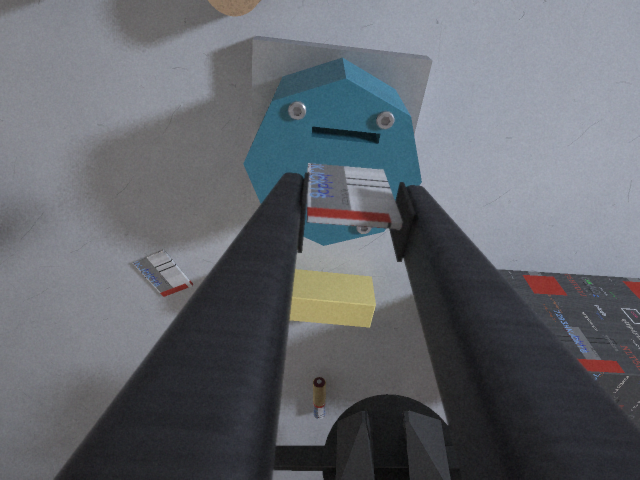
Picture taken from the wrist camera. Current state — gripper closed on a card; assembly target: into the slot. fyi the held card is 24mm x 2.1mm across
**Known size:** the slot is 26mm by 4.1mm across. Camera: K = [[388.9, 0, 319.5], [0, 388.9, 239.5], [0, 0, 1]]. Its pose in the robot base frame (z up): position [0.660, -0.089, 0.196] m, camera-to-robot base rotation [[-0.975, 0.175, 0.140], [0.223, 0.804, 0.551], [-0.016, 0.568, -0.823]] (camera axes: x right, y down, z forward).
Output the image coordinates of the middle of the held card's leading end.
[345, 169]
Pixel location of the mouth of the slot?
[345, 135]
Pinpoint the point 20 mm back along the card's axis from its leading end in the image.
[350, 199]
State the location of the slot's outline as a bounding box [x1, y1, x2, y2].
[311, 126, 380, 144]
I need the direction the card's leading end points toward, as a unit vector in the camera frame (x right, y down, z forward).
[-0.02, -0.57, 0.82]
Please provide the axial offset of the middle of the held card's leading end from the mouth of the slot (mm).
30.2
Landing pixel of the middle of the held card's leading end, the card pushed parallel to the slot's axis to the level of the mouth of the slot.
[342, 136]
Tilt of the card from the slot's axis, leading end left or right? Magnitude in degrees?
2° left
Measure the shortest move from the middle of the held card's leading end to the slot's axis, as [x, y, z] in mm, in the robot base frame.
[-1.3, 0.0, 0.0]
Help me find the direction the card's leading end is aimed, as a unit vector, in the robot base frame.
[0.03, -0.01, -1.00]
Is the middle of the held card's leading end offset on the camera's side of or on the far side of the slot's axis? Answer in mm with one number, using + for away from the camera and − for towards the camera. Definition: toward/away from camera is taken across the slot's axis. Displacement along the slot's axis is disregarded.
0.2
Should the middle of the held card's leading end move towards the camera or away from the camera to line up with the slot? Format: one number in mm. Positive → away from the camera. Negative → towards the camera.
-0.2
